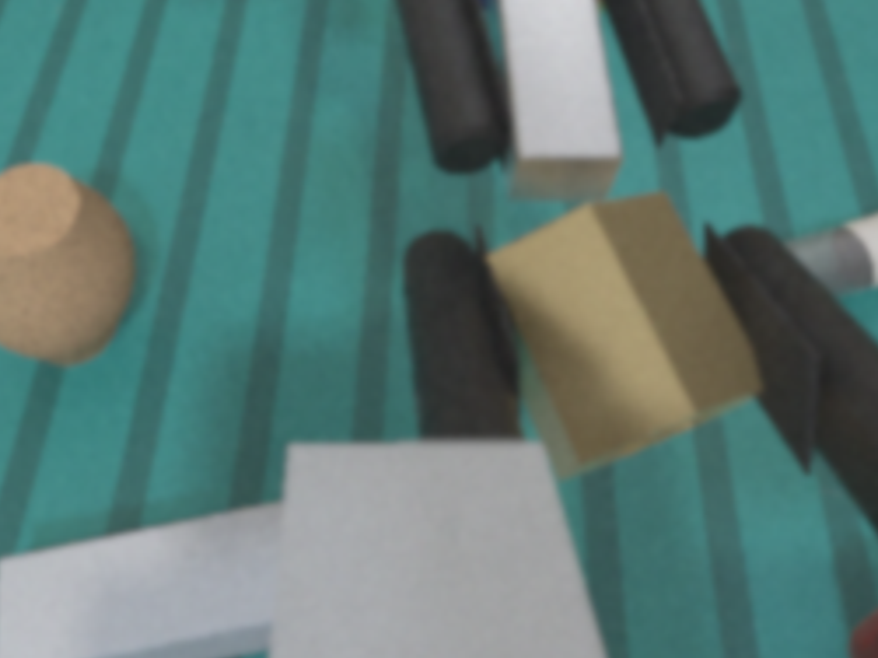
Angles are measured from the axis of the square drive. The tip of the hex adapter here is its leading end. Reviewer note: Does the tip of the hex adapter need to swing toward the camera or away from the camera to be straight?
The tip needs to swing 9° away from the camera.
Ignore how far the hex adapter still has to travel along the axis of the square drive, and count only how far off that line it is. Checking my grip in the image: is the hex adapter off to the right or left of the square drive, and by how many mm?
Left, 0.7 mm
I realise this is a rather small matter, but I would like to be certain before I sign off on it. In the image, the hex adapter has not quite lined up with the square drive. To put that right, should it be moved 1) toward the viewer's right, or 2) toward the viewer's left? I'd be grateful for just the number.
1
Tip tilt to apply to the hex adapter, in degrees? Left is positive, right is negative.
-18°
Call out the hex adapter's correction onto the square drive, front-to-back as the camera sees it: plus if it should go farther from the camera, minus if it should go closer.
-2.7 mm
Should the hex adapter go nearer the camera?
Yes
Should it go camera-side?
Yes.
